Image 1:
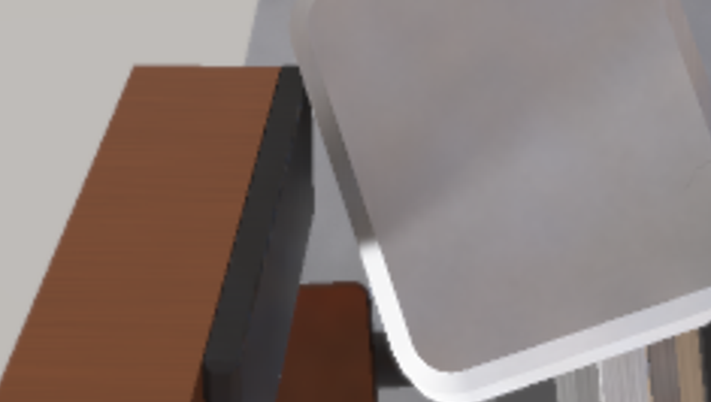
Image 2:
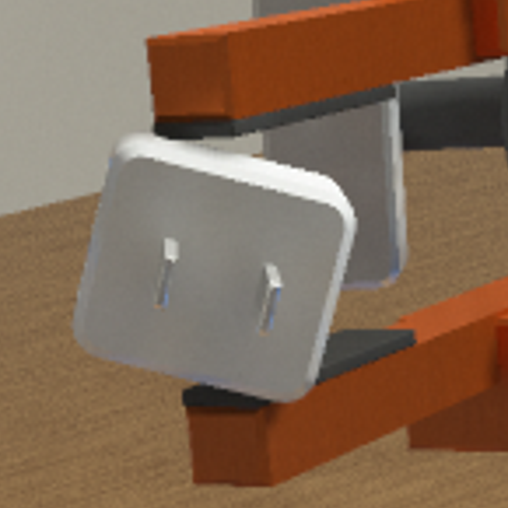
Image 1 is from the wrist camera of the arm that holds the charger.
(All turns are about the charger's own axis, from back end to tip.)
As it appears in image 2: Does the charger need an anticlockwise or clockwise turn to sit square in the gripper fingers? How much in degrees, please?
20.0° anticlockwise
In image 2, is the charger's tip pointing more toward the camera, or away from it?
toward
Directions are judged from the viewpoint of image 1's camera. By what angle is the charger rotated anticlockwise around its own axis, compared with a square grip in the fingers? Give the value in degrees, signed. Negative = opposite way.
20.0
